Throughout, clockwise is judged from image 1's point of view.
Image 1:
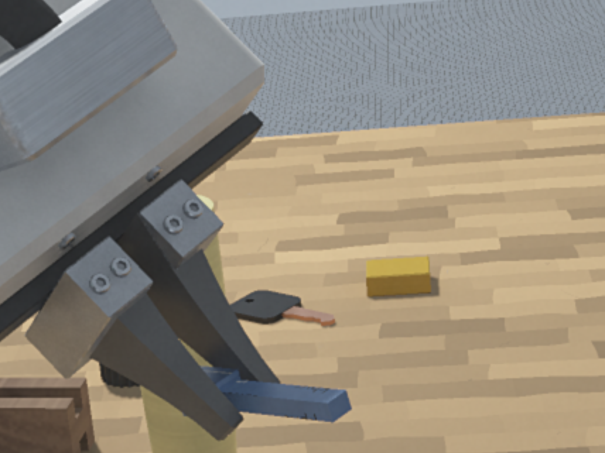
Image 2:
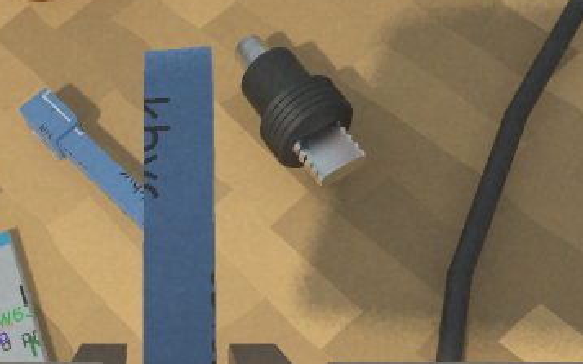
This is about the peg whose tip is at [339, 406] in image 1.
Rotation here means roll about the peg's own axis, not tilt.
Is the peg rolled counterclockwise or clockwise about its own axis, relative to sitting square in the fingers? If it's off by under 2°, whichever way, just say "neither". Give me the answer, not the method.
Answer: Clockwise
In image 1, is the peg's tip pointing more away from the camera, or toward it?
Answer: Toward
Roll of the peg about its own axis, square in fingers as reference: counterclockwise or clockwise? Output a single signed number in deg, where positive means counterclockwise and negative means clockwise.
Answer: -7
